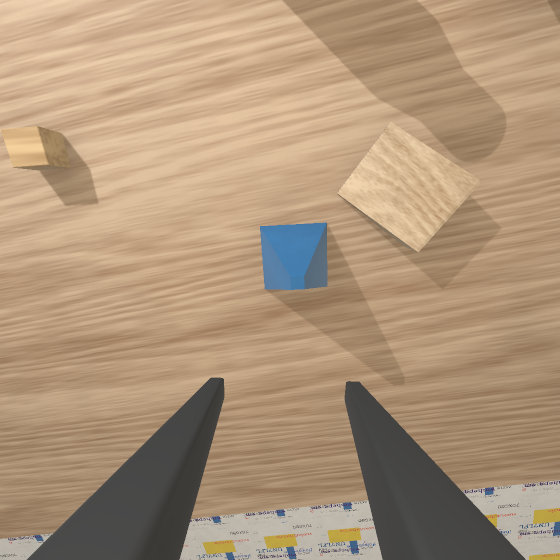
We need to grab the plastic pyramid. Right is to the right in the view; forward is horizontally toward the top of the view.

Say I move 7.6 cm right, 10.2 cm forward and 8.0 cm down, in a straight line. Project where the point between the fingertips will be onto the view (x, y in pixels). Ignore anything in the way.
(401, 178)

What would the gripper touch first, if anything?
The plastic pyramid

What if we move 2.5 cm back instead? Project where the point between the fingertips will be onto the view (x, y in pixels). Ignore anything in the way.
(284, 428)

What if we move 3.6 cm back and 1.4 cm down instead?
(284, 424)
